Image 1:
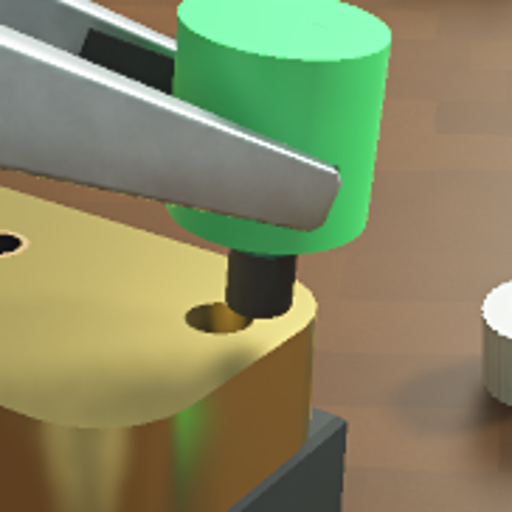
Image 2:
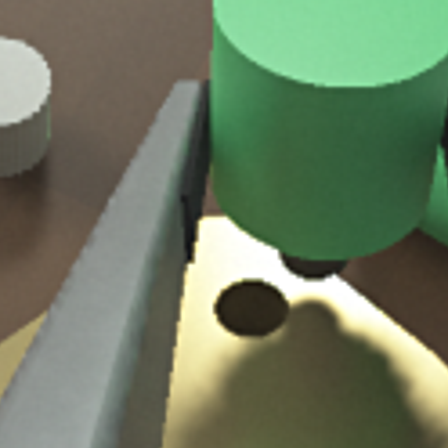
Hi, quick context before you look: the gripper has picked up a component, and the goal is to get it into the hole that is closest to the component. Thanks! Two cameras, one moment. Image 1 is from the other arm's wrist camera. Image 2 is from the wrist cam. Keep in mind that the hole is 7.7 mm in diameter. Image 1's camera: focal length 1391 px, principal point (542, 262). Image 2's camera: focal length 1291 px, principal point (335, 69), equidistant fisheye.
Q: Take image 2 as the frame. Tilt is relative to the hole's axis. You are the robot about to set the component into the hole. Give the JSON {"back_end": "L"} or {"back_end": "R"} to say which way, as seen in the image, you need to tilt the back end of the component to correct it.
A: {"back_end": "L"}

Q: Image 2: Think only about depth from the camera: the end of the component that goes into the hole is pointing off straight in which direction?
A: Toward the camera

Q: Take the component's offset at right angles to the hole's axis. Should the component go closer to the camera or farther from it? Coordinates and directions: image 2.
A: Closer

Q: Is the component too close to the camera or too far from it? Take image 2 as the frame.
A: Too far

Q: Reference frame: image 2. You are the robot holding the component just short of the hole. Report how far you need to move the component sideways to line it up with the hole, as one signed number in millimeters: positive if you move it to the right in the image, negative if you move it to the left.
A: -6.4 mm

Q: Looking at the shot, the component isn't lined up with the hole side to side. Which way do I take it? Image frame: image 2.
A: Left
